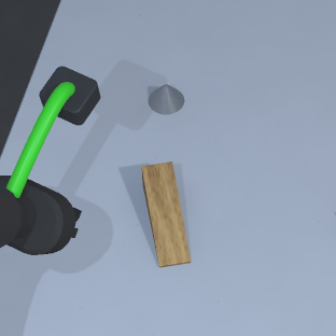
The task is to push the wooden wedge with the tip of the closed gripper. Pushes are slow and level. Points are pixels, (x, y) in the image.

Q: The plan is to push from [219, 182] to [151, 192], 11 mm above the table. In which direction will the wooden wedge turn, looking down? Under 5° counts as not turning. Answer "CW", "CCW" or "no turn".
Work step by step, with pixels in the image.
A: In the image, it goes mostly left.
The center of mass is at [163, 205].
The push's line passes above the center of mass.
Pushing left, above the center of mass, turns it counterclockwise.
Answer: CCW
